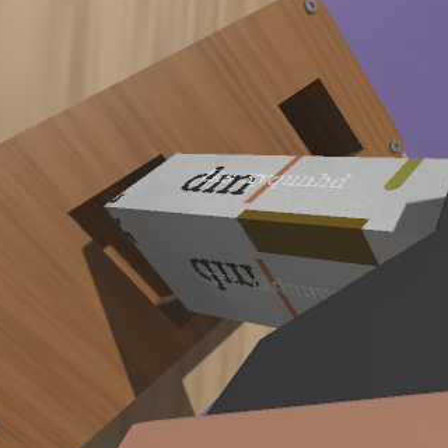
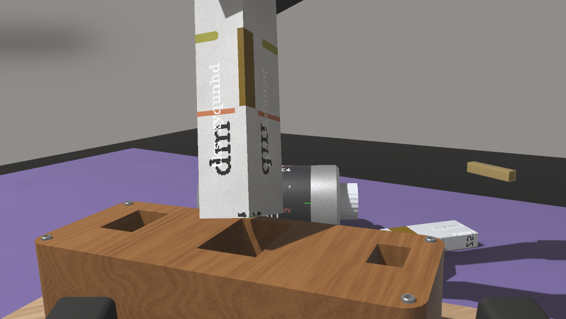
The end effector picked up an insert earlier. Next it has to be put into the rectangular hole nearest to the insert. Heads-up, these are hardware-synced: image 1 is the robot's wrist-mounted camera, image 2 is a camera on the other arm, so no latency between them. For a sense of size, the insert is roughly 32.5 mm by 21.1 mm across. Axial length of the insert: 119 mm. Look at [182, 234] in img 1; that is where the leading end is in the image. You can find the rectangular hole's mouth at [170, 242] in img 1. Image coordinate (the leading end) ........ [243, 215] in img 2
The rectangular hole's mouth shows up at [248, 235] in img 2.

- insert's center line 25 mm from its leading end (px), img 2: [241, 153]

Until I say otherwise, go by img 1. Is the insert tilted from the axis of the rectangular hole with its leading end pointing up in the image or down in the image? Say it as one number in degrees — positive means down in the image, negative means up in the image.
-9

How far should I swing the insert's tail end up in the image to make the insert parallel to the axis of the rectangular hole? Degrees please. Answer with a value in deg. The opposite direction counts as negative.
9

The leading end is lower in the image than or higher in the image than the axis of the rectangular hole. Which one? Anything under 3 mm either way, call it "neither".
neither

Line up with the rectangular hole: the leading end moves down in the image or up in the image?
down
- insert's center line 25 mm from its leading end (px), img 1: [254, 242]
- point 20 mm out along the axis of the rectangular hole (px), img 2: [245, 188]
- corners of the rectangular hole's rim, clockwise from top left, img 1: [67, 212], [161, 153], [253, 265], [179, 329]

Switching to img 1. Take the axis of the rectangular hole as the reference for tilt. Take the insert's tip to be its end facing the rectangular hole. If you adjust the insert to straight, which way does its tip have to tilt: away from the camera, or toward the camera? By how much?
Away from the camera, 13 degrees

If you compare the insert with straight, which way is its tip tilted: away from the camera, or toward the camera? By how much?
Toward the camera, 13 degrees

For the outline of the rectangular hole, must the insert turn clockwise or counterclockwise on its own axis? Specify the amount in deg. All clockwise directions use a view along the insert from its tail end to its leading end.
clockwise, 1°

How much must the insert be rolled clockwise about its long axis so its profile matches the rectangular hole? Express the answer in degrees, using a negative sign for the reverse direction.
1
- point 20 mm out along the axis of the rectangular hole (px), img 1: [203, 238]
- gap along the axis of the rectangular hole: 0.0090 m
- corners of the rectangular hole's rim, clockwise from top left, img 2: [196, 248], [241, 218], [294, 224], [255, 257]
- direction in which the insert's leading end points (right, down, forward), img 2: [0.04, 1.00, -0.06]
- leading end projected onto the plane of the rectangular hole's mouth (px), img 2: [244, 236]
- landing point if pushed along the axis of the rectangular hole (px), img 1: [168, 235]

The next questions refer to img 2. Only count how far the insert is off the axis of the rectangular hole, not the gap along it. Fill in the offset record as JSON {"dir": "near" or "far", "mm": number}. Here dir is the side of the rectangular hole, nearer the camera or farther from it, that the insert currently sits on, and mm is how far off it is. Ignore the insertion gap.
{"dir": "near", "mm": 1.0}

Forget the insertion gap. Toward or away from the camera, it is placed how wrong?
Too much toward the camera
